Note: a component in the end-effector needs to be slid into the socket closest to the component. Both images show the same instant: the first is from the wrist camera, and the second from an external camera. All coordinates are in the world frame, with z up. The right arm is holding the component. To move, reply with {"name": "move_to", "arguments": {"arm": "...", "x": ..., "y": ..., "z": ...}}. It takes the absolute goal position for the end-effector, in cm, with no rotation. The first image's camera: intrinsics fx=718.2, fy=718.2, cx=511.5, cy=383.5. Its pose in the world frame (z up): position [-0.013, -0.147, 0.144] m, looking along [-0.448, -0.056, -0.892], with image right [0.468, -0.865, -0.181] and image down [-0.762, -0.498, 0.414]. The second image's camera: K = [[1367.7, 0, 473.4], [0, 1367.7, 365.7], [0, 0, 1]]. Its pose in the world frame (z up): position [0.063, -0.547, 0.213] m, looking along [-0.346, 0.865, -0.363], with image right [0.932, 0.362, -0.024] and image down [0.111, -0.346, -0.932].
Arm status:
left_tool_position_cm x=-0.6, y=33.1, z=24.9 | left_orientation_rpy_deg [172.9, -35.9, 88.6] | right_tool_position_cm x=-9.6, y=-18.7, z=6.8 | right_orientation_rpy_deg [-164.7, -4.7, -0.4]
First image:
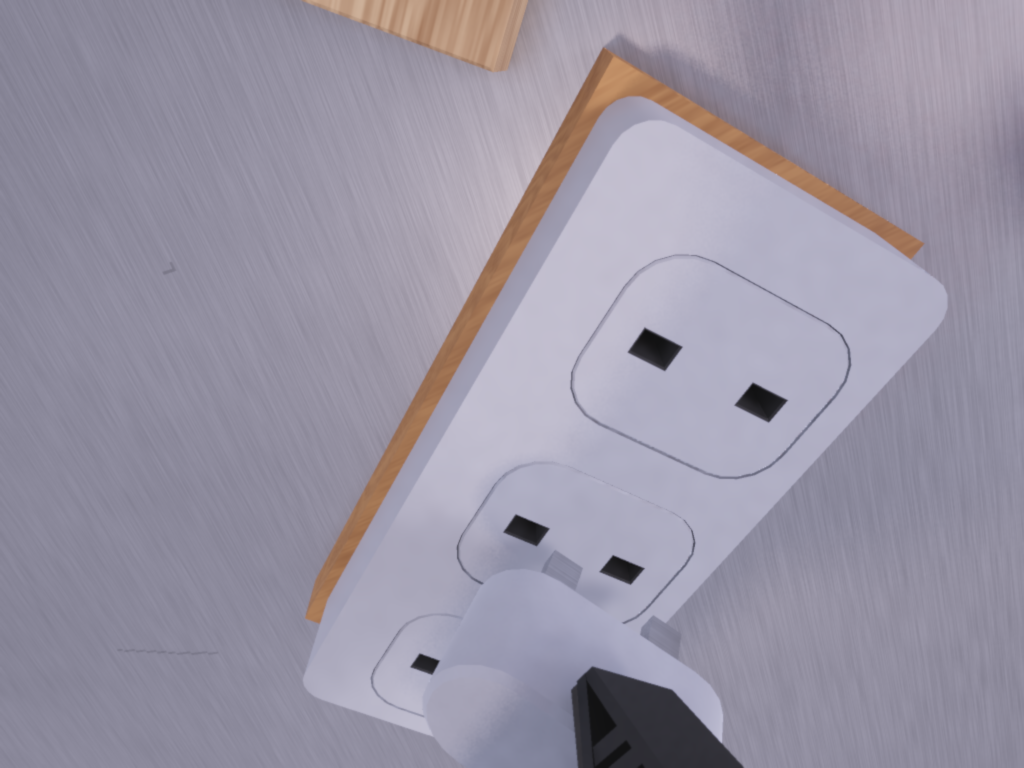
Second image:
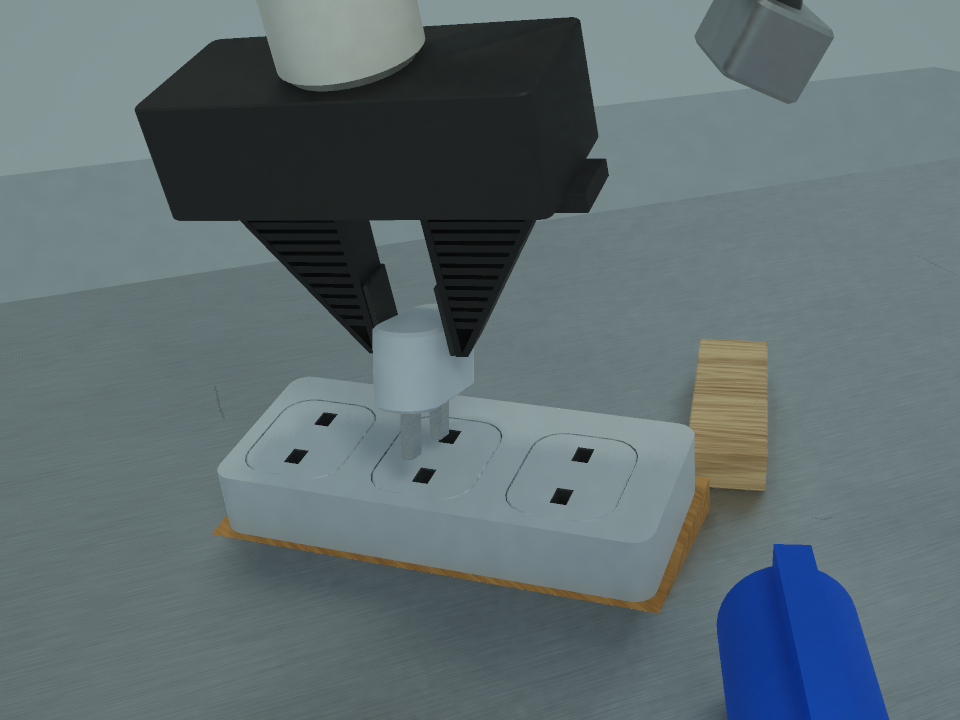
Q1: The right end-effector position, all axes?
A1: x=-9.6, y=-18.7, z=6.8
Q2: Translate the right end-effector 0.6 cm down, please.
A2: {"name": "move_to", "arguments": {"arm": "right", "x": -9.6, "y": -18.7, "z": 6.2}}
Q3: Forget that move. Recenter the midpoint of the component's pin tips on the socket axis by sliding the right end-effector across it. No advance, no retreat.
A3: {"name": "move_to", "arguments": {"arm": "right", "x": -9.6, "y": -18.0, "z": 6.9}}
